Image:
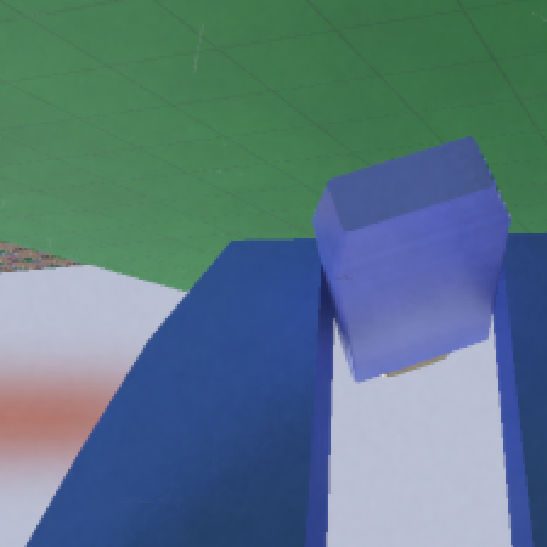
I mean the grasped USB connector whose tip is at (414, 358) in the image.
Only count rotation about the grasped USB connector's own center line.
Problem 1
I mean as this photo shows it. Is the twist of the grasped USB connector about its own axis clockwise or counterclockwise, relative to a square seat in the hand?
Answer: Counterclockwise
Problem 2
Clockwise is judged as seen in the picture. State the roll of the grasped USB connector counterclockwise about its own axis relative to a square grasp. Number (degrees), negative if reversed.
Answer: 17.8
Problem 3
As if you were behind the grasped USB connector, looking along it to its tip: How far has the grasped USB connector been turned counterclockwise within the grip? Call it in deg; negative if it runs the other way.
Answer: 17.8
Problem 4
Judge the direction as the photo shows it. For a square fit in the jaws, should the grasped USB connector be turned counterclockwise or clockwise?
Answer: Clockwise
